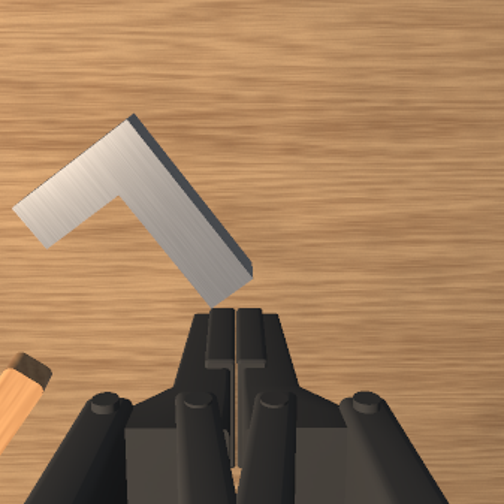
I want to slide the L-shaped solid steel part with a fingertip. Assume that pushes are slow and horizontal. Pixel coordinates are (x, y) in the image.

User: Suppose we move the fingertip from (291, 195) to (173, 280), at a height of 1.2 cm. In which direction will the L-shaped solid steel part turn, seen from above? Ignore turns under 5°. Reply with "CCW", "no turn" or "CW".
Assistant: CW

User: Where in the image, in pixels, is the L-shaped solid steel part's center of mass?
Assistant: (140, 205)

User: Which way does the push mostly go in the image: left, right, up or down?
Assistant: left
